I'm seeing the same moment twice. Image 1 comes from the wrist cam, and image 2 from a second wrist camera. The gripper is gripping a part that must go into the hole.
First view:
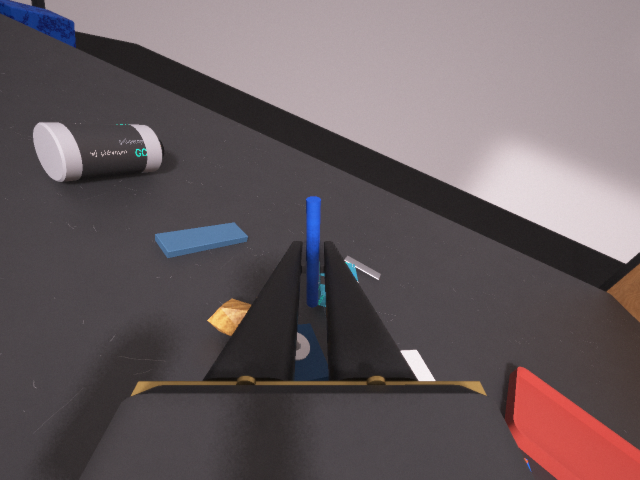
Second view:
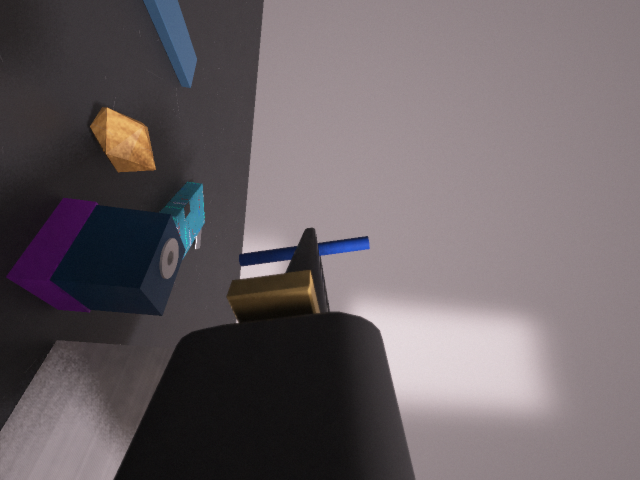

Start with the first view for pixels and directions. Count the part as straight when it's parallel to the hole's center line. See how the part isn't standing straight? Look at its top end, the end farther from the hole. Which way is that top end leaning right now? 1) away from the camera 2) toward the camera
2
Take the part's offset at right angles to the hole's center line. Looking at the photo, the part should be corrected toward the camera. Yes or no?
Yes
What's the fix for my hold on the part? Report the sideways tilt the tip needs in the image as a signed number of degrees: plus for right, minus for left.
-17°
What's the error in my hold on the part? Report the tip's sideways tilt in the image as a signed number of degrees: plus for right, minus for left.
17°
